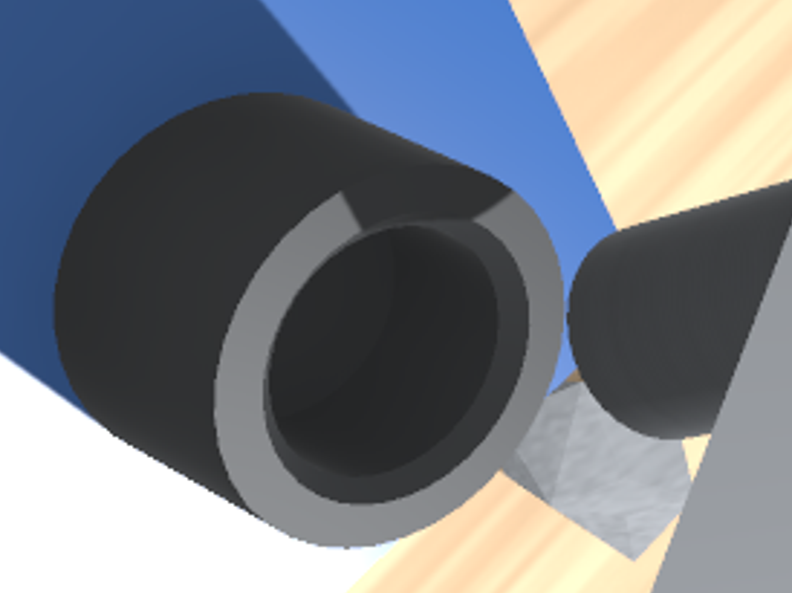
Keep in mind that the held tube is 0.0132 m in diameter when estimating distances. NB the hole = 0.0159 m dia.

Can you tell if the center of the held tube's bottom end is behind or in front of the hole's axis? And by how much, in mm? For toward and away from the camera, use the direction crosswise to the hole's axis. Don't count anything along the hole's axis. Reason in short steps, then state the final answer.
Leading end at (663, 332), hole at (405, 360)
Gap along the axis ≈ 10.7 mm
Pushed straight in, it lands at (537, 274)
Its miss has a component of 76.4 px away from the viewer
Scale that way ≈ 12.22 px/mm
Offset = 76.4 / 12.22 = 6.3 mm
Final answer: Behind, 6.3 mm

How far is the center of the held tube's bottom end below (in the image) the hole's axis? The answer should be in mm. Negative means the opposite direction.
-8.2

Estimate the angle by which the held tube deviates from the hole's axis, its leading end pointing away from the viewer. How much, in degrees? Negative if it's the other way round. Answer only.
+21

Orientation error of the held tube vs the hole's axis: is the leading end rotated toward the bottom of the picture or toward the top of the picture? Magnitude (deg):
Down, 22°

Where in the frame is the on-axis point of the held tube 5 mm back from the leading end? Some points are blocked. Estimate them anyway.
(714, 320)

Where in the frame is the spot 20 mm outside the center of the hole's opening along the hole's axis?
(652, 485)

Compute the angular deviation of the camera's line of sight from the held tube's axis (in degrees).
38°
